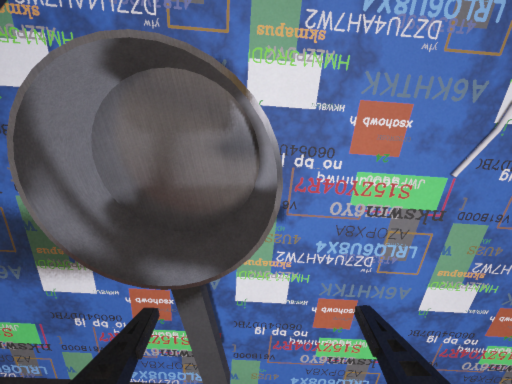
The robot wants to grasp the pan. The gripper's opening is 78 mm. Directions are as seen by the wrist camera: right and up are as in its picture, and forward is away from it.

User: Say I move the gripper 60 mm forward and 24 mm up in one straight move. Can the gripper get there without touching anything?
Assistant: Yes.

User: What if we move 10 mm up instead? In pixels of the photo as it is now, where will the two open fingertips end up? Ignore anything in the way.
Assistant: (159, 287) and (354, 285)

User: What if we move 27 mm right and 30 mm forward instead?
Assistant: (233, 284) and (384, 283)

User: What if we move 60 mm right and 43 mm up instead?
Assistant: (310, 204) and (504, 202)

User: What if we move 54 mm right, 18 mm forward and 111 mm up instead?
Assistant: (288, 57) and (454, 55)

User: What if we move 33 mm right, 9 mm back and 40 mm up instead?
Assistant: (241, 212) and (454, 210)

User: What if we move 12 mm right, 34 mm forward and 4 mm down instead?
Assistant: (206, 289) and (352, 287)

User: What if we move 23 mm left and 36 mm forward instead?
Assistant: (140, 280) and (285, 279)

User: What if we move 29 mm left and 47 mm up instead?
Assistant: (85, 193) and (280, 191)
